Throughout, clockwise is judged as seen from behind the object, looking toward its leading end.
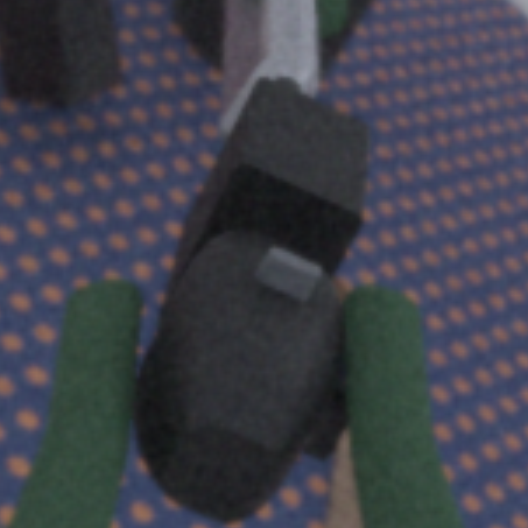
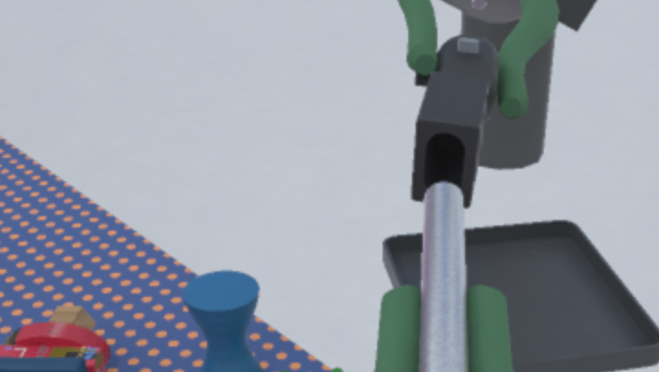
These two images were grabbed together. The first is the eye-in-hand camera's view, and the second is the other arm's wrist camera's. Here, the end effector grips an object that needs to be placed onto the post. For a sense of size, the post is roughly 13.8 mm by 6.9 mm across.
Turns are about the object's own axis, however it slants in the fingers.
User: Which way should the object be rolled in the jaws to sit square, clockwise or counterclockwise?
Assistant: counterclockwise
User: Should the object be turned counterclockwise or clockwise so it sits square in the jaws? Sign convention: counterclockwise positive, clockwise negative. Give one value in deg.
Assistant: 23
